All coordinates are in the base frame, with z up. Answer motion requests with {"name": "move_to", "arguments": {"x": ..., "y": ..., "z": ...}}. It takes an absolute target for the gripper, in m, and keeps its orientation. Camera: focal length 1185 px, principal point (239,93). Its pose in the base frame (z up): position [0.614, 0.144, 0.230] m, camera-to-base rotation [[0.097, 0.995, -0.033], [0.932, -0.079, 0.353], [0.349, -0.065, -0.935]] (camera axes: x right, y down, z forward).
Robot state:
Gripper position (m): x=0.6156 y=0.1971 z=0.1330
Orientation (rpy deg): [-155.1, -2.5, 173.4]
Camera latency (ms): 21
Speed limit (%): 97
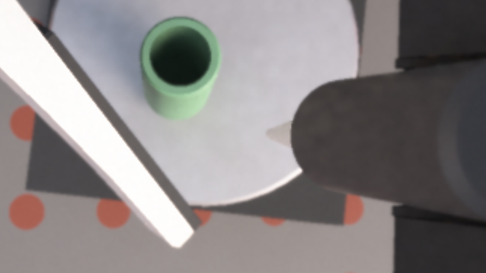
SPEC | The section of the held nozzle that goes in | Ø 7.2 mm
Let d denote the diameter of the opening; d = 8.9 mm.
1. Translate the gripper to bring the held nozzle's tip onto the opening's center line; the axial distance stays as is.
{"name": "move_to", "arguments": {"x": 0.6029, "y": 0.1865, "z": 0.1291}}
